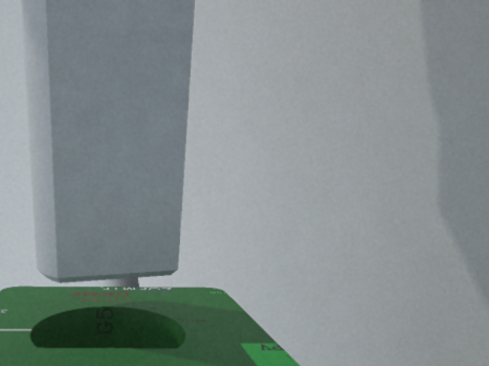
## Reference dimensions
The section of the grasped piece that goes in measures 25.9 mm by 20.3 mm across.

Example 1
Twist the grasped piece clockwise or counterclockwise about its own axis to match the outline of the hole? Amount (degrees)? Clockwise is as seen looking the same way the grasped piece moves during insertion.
18 degrees clockwise

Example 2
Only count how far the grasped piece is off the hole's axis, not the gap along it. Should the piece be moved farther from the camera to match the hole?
No

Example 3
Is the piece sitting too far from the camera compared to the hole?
Yes
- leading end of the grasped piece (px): (107, 271)
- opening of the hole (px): (108, 330)
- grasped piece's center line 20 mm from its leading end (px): (107, 155)
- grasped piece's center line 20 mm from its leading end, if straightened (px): (107, 155)
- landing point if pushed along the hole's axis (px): (107, 314)
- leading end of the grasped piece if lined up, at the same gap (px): (108, 282)
